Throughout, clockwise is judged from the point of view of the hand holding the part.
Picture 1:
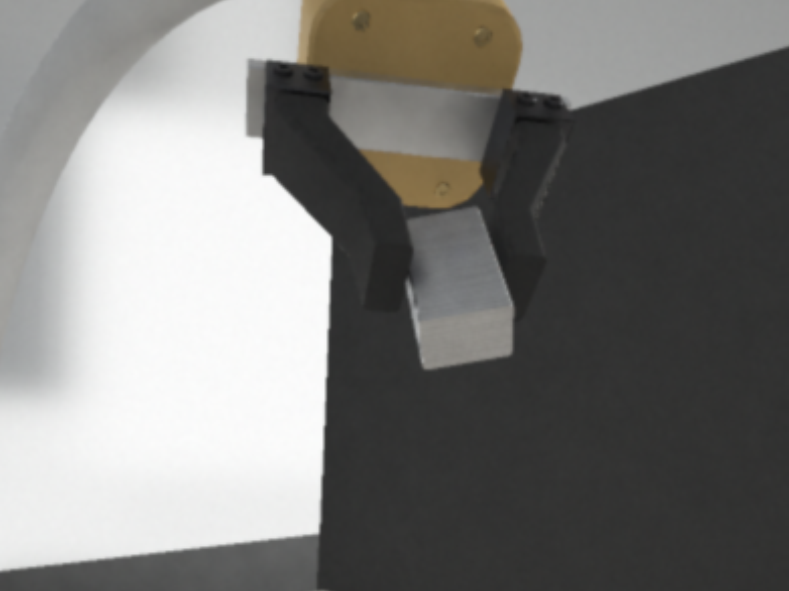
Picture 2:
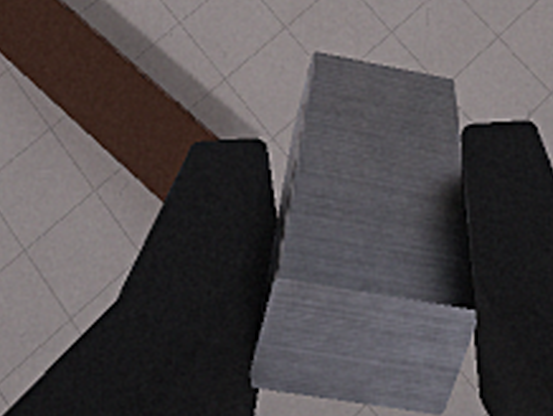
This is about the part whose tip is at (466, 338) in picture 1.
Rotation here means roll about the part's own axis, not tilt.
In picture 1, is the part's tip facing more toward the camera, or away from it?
Toward
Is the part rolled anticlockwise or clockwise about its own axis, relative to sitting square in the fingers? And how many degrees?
Clockwise, 18 degrees
